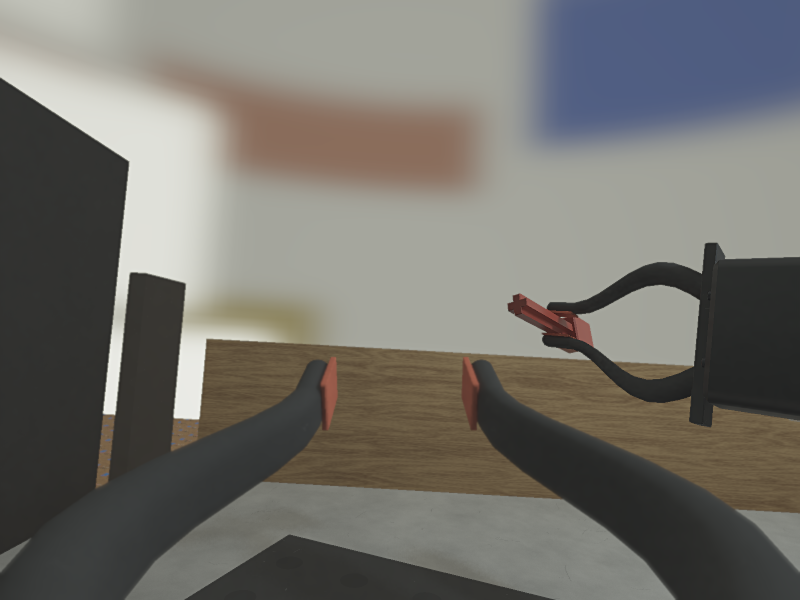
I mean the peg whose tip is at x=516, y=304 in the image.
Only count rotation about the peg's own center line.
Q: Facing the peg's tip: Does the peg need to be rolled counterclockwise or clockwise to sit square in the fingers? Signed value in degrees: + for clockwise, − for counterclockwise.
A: 18
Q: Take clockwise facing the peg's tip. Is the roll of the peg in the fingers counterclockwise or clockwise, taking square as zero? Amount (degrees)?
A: counterclockwise, 18°
